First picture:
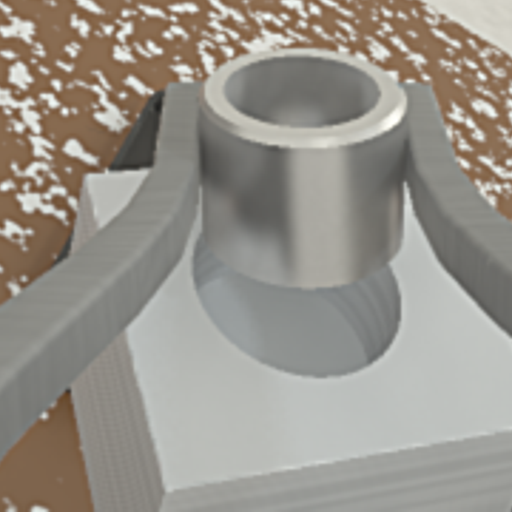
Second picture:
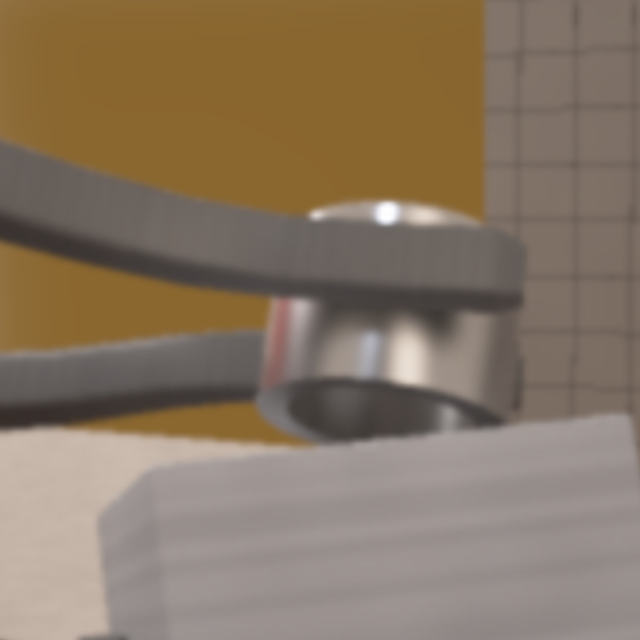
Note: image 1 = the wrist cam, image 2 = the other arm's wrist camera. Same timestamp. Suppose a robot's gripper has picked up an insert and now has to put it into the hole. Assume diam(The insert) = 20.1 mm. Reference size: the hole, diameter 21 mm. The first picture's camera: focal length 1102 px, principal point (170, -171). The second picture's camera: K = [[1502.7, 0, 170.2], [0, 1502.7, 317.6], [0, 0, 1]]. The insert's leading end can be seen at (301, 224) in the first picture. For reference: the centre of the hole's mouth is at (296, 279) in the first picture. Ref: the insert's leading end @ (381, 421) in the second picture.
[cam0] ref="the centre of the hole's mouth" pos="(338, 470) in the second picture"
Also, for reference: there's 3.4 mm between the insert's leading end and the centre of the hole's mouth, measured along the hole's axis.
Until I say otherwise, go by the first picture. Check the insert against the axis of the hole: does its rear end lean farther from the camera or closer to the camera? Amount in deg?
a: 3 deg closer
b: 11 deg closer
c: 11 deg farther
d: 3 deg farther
c
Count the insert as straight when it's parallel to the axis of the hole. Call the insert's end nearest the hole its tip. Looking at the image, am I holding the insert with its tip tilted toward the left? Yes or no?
No
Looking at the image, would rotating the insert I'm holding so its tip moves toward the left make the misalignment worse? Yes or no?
No
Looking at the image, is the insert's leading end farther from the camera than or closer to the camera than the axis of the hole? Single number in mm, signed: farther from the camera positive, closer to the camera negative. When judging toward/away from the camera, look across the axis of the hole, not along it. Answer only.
3.7
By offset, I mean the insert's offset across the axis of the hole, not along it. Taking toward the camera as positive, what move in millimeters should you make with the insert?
3.7 mm
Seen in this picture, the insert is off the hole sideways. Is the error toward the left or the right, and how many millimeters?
Toward the left, 1.2 mm
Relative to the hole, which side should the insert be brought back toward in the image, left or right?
Right
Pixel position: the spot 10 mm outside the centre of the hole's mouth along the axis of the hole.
(320, 208)
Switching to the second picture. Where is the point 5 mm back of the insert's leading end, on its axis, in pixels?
(388, 363)
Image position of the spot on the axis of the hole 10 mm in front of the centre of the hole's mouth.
(320, 347)
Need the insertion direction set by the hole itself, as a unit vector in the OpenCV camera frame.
[0.12, 0.97, -0.20]
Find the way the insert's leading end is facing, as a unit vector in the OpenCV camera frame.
[-0.17, 0.92, -0.35]
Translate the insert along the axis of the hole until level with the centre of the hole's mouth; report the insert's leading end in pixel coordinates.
(387, 464)
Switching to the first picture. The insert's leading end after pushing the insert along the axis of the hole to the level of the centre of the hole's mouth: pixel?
(294, 247)
